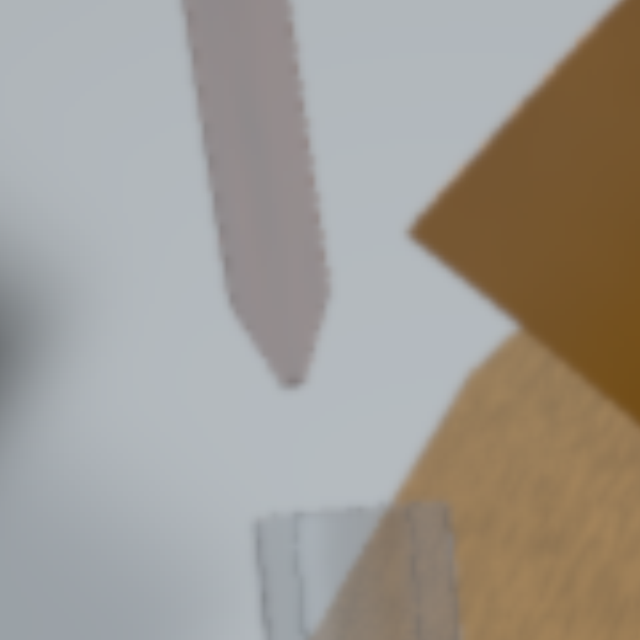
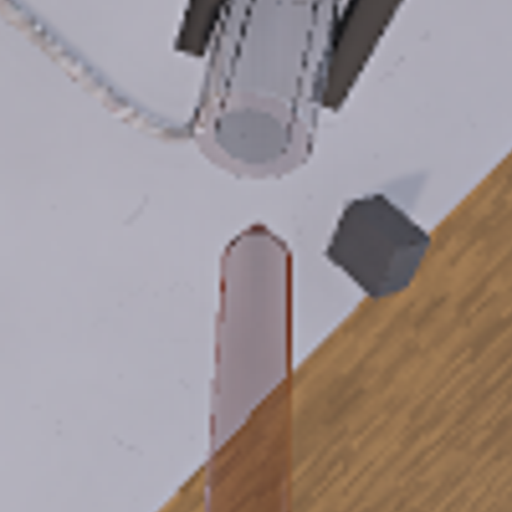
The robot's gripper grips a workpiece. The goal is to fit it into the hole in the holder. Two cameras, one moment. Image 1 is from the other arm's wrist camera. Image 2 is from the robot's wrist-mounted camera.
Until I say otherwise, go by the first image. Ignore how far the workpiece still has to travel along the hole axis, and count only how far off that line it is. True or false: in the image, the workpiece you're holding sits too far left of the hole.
True

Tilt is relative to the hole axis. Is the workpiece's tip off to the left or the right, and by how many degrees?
The right, 4°

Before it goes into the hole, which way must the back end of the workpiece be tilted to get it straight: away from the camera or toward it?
The back end must be tilted 17° away from the camera.

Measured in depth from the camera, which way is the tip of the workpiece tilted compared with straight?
Away from the camera

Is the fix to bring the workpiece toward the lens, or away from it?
Toward the lens, 5.0 mm.

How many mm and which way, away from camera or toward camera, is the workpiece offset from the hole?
5.0 mm away from the camera.

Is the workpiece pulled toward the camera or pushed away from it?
pushed
